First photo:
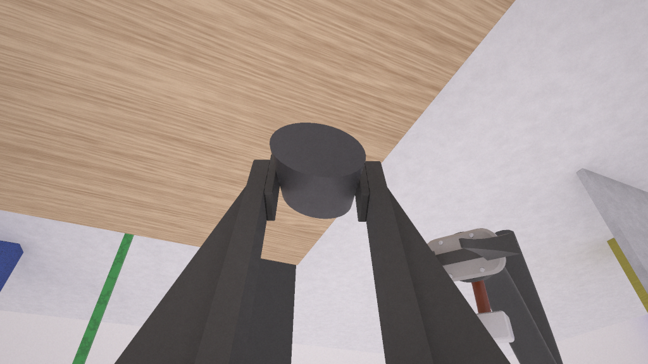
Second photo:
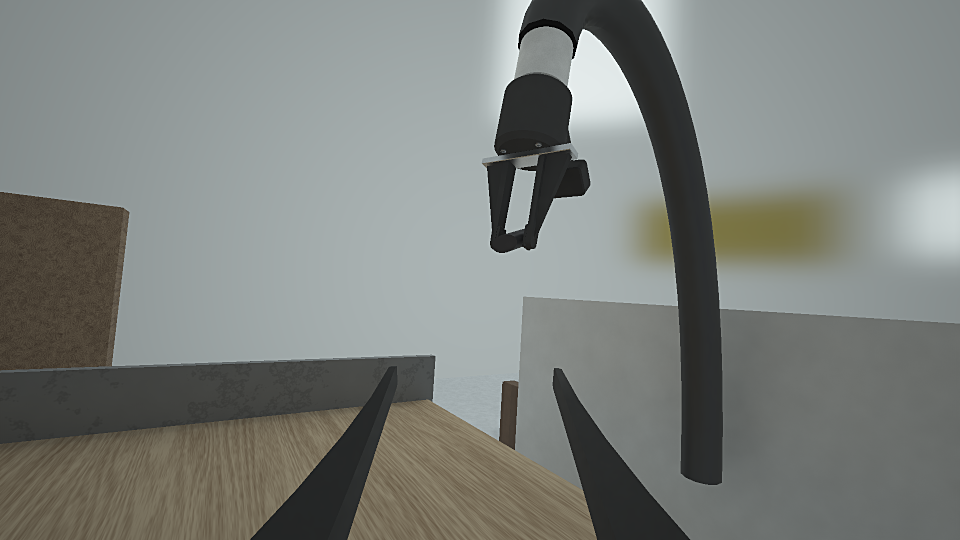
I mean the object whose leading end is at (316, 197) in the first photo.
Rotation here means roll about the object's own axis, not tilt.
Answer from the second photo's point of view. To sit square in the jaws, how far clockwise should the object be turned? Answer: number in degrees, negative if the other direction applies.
13
